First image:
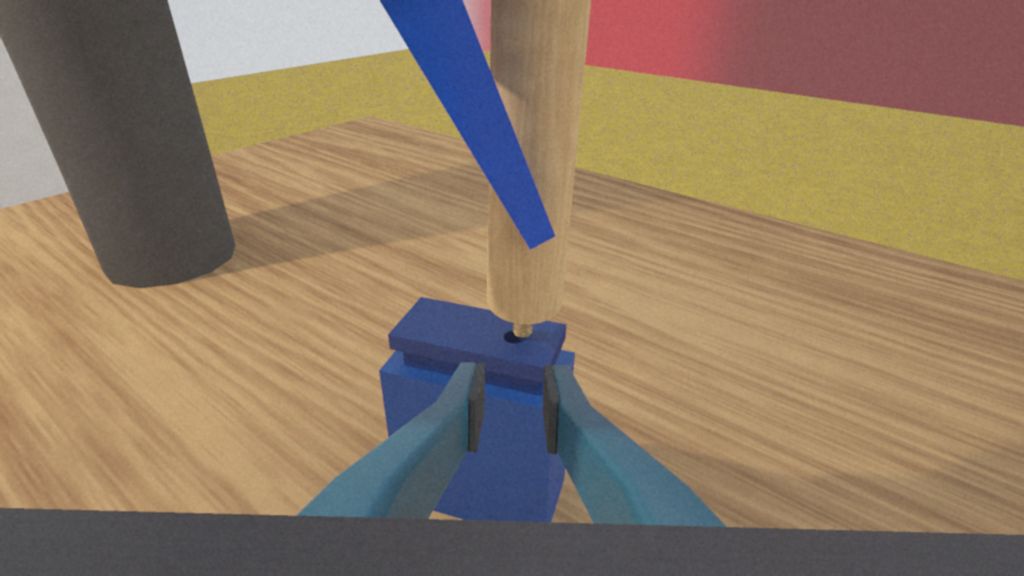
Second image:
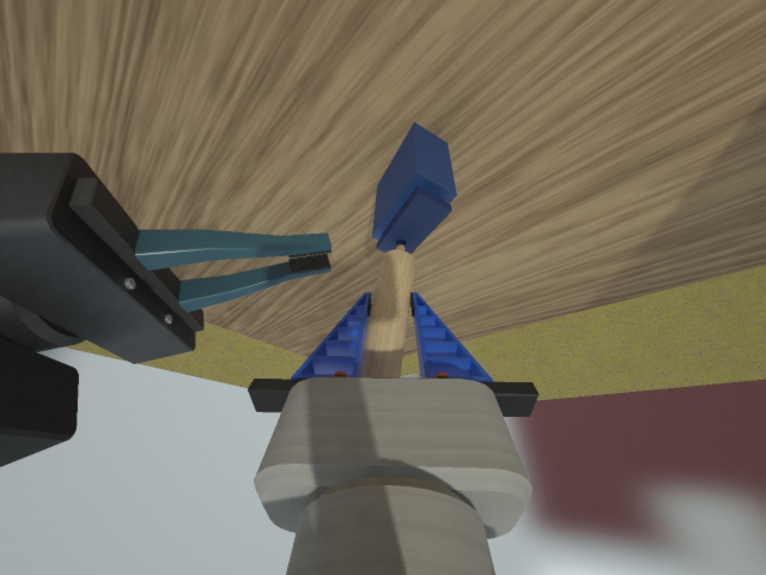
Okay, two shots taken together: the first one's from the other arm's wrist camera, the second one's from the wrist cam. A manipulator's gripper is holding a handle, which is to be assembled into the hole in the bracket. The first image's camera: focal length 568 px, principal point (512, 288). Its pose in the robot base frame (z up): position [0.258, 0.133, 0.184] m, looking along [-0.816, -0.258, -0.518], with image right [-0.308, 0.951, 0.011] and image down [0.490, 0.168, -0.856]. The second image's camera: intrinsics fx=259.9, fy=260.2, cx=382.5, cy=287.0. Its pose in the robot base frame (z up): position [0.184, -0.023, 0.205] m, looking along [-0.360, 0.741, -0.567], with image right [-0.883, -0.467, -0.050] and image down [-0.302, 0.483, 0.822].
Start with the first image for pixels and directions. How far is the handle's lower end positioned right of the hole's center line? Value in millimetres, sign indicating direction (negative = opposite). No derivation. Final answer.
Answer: 3
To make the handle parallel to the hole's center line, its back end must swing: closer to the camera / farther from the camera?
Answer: Farther
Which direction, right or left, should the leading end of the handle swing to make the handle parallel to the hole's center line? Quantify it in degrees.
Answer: 1° right
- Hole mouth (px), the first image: (514, 336)
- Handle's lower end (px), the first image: (522, 331)
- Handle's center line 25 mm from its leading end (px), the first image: (526, 267)
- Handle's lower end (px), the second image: (400, 247)
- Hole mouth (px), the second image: (400, 242)
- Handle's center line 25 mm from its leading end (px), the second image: (395, 275)
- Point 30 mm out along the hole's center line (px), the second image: (400, 277)
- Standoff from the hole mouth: 2 mm
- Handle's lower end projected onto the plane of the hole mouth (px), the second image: (400, 245)
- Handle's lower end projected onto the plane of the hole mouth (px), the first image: (522, 335)
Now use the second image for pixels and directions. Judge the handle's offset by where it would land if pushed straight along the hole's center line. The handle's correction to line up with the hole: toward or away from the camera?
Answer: Toward
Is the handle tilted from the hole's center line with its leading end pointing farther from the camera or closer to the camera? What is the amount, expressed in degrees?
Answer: 0°
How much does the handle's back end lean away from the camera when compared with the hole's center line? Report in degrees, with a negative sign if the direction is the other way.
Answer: 0
